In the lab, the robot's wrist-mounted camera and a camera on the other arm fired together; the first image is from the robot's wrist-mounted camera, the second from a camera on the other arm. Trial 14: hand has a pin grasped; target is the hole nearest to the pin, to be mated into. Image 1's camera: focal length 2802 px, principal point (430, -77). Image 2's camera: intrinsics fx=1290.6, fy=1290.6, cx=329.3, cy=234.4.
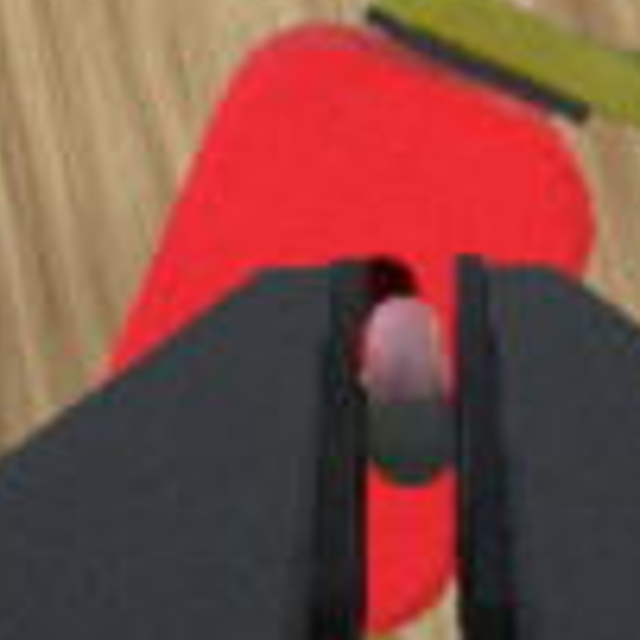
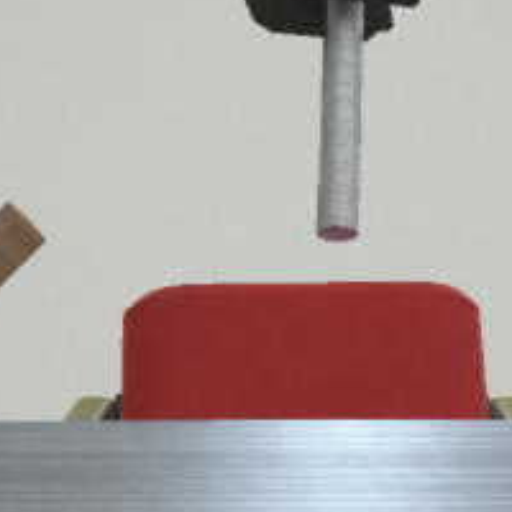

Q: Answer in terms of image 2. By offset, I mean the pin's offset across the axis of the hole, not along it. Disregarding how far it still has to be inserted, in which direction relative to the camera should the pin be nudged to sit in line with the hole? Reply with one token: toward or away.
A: away
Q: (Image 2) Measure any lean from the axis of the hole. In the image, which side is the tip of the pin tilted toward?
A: Left
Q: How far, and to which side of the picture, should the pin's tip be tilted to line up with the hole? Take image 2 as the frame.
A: 4° to the right
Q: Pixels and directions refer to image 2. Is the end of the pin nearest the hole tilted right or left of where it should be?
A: left
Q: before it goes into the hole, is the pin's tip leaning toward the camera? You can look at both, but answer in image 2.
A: yes
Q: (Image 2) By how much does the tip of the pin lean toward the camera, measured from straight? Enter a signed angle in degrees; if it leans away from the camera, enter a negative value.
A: 2°
